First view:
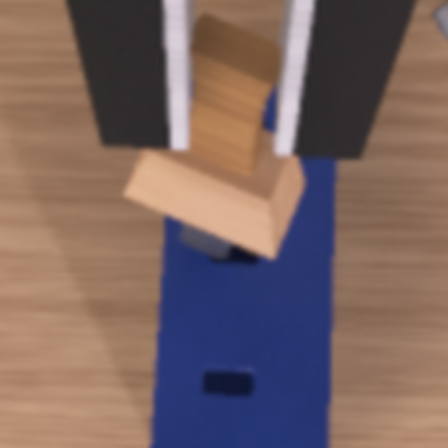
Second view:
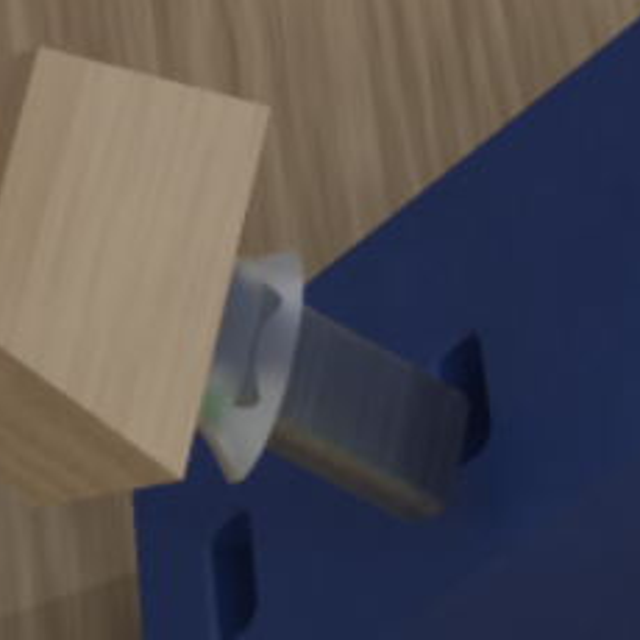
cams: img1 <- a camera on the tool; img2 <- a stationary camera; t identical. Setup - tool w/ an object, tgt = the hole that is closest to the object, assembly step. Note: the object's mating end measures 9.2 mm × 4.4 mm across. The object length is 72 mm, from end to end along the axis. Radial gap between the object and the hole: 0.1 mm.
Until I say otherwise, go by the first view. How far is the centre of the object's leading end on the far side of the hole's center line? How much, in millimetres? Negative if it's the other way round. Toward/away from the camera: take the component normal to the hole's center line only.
0
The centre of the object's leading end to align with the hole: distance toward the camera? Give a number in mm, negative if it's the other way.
0
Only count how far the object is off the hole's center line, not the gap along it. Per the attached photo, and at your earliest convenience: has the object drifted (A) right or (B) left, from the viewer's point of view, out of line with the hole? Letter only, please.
B
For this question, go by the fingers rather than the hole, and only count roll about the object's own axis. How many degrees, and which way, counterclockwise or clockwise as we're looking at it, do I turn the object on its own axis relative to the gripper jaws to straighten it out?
19 degrees counterclockwise
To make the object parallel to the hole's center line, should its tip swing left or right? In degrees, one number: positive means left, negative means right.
-3
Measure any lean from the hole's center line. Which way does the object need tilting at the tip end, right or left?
Right
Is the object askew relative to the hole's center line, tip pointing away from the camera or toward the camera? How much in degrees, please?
away, 9°
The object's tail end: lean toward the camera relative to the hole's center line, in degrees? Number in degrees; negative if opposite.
+9
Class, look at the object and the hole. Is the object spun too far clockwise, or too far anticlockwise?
clockwise
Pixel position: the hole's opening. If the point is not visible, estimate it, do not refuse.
[234, 250]
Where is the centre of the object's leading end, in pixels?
[206, 241]
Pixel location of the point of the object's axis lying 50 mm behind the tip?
[224, 128]
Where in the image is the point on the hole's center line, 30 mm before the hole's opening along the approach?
[240, 165]
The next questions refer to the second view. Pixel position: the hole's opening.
[459, 399]
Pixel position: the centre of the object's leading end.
[437, 459]
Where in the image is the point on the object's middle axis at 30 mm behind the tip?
[117, 285]
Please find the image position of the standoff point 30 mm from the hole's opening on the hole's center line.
[99, 280]
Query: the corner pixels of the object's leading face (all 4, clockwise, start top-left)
[427, 404], [471, 395], [447, 514], [402, 523]
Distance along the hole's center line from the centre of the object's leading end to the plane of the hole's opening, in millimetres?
2 mm
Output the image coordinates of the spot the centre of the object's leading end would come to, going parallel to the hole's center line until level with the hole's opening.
[465, 467]
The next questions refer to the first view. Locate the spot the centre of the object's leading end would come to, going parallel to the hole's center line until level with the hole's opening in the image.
[206, 247]
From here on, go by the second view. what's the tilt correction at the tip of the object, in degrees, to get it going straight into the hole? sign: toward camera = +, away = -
+5°
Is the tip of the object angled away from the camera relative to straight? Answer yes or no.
yes
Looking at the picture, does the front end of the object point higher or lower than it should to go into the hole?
lower
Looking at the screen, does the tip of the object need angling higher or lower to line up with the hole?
Higher
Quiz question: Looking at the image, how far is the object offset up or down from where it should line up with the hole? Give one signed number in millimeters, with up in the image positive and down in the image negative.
-4 mm
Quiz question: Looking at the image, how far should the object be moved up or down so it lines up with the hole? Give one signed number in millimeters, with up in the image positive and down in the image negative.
+4 mm
